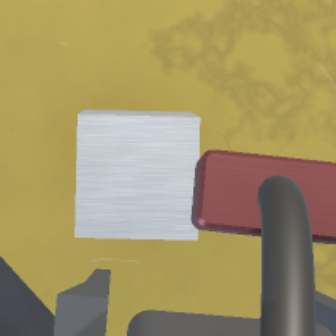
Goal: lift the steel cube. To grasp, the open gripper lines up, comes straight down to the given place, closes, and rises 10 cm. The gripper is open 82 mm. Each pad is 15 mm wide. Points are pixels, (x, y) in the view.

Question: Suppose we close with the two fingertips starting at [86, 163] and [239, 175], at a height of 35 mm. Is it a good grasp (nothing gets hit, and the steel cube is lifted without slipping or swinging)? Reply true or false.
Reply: false
